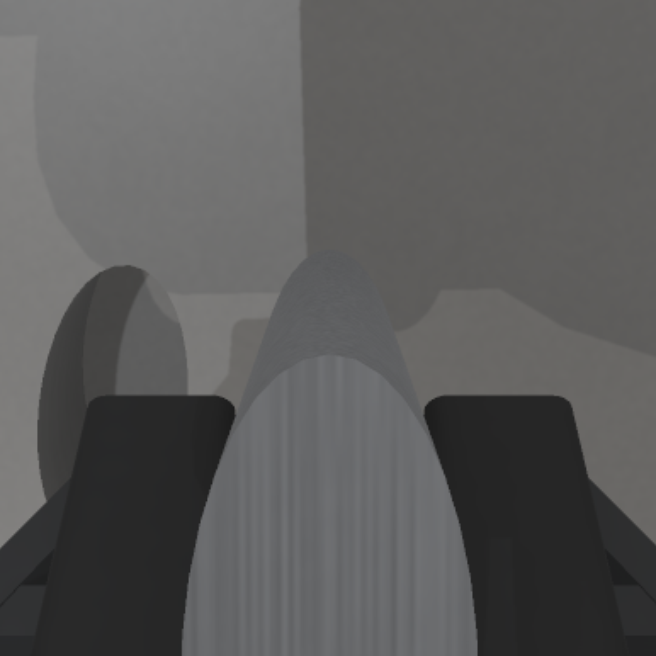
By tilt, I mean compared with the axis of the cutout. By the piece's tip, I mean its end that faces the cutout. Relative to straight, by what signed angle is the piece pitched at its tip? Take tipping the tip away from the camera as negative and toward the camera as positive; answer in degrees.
-6°
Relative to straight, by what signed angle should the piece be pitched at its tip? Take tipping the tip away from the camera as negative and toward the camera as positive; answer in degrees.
+6°
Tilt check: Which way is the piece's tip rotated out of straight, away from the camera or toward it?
The tip is rotated 6° away from the camera.
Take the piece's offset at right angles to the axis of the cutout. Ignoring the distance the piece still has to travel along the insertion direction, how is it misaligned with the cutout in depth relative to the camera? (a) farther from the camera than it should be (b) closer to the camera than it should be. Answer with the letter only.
b
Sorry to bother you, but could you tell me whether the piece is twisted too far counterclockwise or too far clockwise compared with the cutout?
Counterclockwise
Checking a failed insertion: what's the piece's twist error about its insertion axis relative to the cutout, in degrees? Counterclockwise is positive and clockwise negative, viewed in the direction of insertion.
8°
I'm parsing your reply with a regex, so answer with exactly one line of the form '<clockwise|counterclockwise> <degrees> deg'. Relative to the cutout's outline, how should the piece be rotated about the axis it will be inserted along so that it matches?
clockwise 8 deg
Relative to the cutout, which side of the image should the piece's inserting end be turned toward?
Left
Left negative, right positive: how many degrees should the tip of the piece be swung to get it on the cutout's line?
-3°
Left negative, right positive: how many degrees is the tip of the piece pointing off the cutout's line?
3°
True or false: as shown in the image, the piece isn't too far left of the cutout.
True
